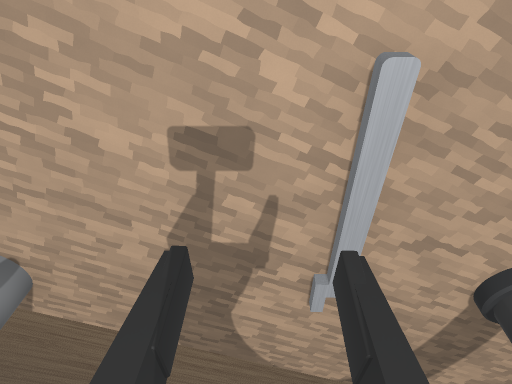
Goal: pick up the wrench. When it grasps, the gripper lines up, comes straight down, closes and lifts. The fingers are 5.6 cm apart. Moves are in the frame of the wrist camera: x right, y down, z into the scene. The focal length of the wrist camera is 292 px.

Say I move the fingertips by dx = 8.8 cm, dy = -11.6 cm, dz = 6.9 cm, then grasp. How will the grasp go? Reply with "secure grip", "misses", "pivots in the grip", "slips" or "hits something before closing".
pivots in the grip
